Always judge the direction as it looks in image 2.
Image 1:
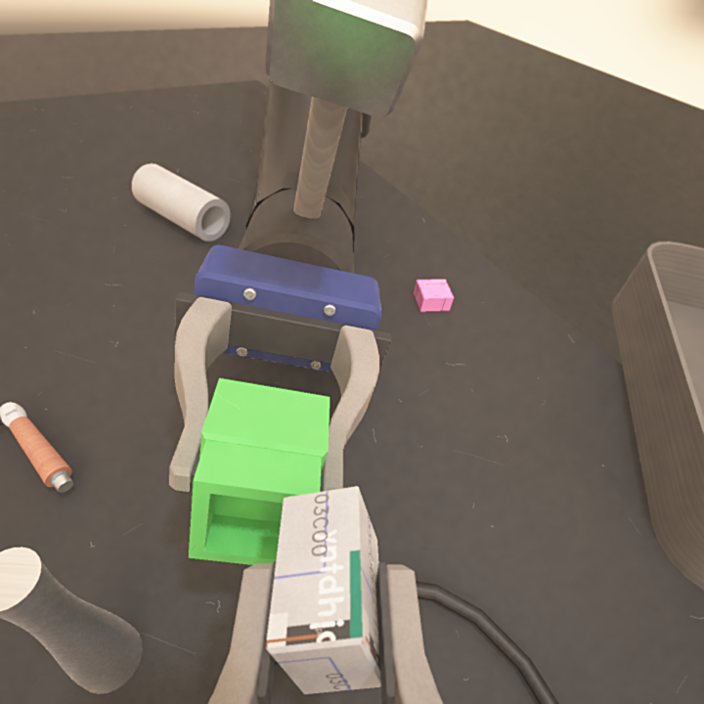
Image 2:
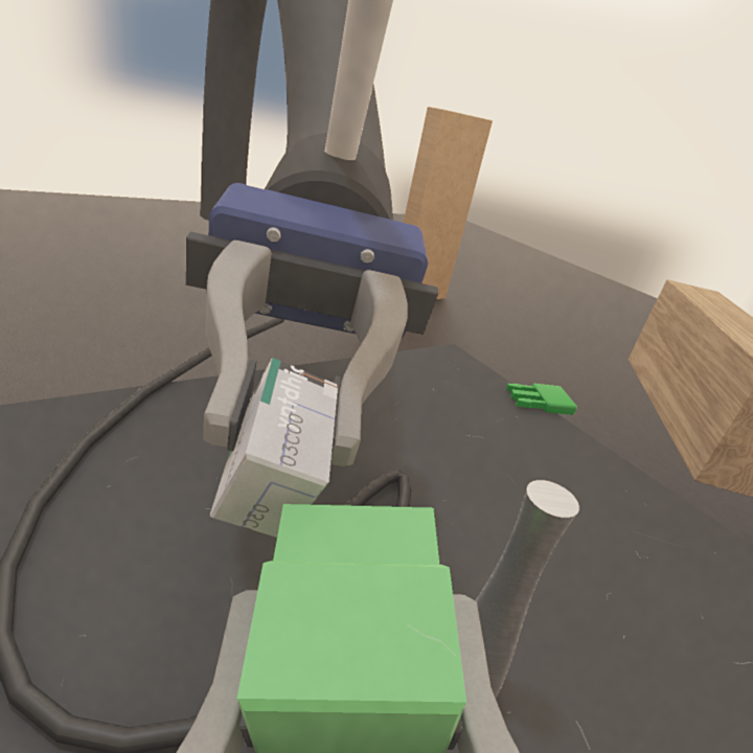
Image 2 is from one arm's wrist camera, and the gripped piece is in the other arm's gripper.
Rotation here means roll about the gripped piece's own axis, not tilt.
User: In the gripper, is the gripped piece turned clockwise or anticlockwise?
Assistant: clockwise
